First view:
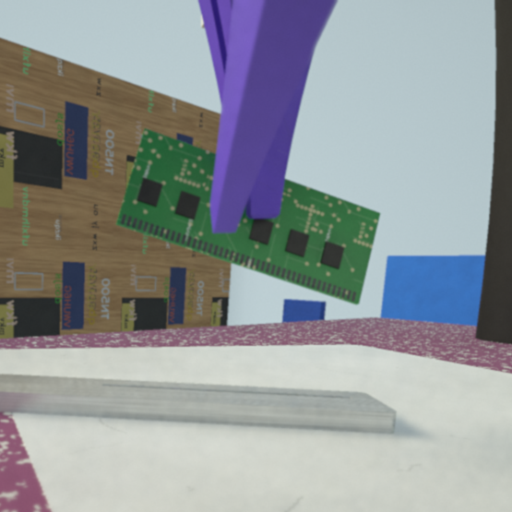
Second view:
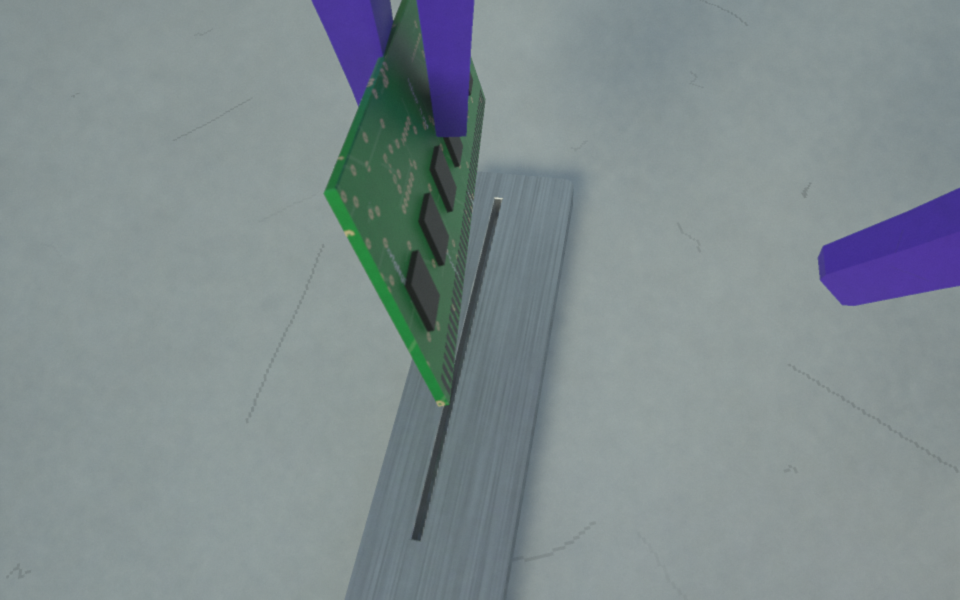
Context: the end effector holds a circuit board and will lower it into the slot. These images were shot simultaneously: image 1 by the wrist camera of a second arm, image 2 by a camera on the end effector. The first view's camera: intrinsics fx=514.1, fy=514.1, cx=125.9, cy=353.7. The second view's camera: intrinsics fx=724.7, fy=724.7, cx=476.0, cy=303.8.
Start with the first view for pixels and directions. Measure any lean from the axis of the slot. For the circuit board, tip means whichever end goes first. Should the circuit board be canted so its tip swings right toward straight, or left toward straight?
Right

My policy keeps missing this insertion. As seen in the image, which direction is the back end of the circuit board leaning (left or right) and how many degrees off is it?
Right, 11 degrees

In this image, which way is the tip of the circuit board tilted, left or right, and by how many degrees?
Left, 11 degrees

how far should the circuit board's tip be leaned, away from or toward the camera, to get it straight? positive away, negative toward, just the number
+18°

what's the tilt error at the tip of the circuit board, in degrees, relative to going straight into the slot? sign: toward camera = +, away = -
+18°

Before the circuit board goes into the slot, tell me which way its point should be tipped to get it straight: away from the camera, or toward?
Away

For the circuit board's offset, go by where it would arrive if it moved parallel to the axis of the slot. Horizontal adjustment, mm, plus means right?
-2.6 mm

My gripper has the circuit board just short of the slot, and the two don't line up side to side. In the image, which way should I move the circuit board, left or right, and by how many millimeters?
Left, 2.6 mm

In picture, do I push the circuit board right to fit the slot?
No

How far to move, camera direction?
5.6 mm away from the camera.

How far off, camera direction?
5.6 mm too close to the camera.

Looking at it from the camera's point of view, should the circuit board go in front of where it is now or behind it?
behind
